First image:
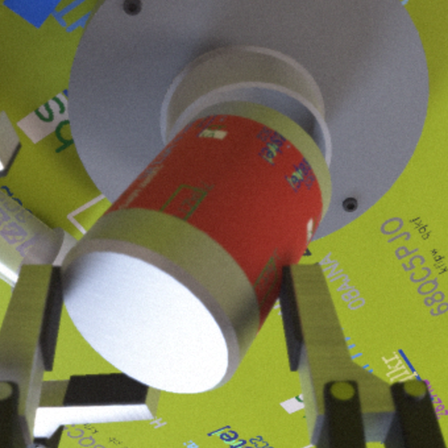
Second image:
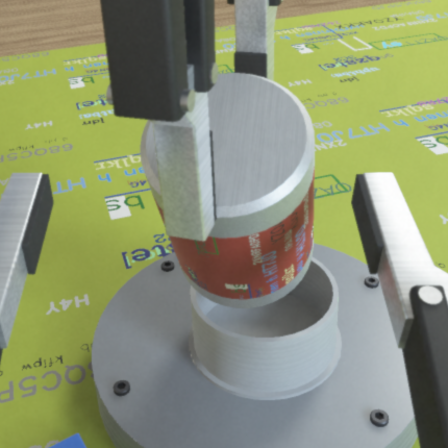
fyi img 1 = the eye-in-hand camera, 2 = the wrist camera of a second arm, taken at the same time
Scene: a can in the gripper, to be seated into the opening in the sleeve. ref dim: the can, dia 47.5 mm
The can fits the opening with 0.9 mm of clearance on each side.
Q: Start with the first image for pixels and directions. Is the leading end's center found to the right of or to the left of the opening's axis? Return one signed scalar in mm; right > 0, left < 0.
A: 1.3
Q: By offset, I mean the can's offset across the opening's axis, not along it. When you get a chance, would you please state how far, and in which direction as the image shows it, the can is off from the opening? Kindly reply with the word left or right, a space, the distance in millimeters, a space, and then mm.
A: right 1.3 mm
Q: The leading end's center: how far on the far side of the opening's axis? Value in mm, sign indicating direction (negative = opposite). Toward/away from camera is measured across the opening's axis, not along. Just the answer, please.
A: -6.4
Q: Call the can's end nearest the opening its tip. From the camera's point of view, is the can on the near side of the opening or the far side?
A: The near side.
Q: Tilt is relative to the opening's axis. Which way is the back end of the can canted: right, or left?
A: It's canted left.
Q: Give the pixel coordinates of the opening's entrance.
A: (249, 157)
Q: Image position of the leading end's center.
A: (256, 170)
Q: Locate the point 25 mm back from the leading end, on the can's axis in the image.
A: (219, 220)
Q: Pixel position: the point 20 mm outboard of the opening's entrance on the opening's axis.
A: (255, 193)
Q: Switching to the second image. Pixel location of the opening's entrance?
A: (263, 288)
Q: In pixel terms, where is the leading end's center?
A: (244, 245)
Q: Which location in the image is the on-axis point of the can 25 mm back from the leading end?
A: (238, 210)
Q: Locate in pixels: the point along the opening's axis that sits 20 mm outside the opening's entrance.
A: (262, 242)
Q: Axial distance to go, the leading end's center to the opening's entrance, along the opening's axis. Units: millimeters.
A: 17.8 mm
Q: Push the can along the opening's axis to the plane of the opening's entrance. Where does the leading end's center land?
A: (245, 285)
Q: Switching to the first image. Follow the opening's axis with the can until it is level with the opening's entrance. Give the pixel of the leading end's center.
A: (250, 139)
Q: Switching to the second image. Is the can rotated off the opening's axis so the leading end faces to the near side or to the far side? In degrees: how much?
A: 28 degrees to the far side
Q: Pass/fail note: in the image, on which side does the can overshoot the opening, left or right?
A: Left
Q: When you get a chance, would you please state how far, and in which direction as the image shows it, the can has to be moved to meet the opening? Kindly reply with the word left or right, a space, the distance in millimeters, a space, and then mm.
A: right 6.3 mm
